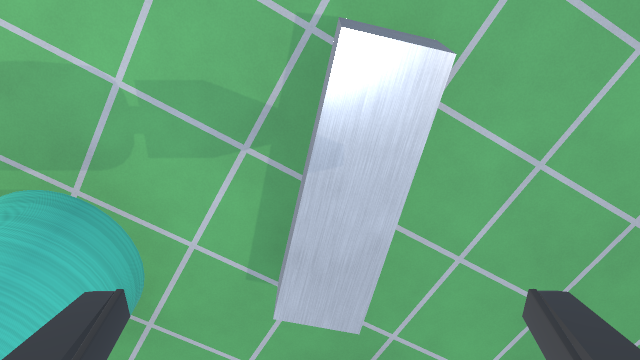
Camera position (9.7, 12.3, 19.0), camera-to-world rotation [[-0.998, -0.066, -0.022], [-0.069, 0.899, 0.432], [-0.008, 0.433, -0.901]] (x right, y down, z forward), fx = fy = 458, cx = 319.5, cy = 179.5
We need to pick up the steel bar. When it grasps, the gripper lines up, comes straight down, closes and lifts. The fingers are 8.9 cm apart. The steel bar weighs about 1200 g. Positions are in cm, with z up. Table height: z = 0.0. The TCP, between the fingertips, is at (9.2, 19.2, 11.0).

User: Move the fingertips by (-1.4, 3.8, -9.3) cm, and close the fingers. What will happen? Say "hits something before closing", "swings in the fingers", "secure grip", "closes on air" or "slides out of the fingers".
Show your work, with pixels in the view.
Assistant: Open fingertips: (249, 230) and (449, 229)
Their height above the table: 1.7 cm
Way in: clear.
The fingers overlap it by 1.3 cm from their tips.
Width at the pads: 4.2 cm
Once gripped, the pads press on it about 10° from head-on.
Weight: about 1200 g
Center of mass: (349, 188), 2.0 cm horizontally from the middle of where it's gripped
That's more twist than the pads can resist.
Answer: swings in the fingers
